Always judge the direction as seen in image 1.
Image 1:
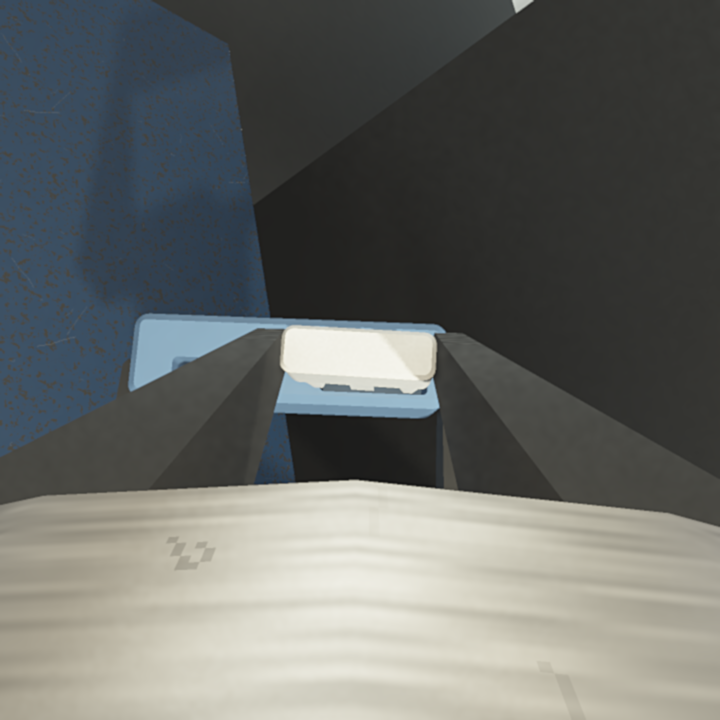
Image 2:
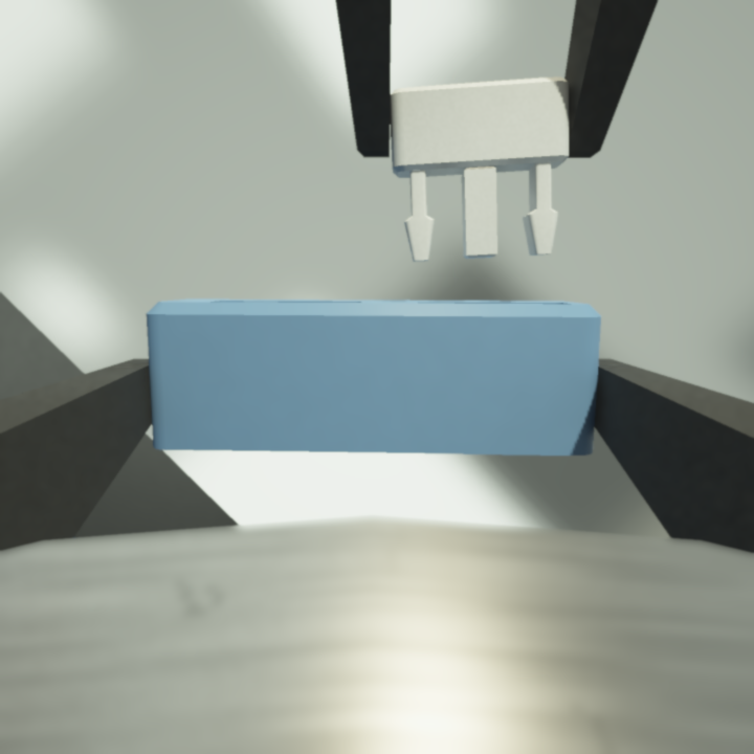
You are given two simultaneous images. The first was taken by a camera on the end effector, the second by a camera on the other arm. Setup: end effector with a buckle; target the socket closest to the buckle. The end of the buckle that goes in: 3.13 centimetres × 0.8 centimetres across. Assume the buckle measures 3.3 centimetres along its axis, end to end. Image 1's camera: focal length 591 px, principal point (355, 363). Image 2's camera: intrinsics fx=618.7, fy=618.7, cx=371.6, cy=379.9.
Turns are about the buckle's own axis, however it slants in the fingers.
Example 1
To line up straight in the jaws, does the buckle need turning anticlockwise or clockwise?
anticlockwise
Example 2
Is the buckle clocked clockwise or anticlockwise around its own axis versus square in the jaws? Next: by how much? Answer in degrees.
clockwise, 2 deg
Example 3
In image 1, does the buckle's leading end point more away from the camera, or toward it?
away
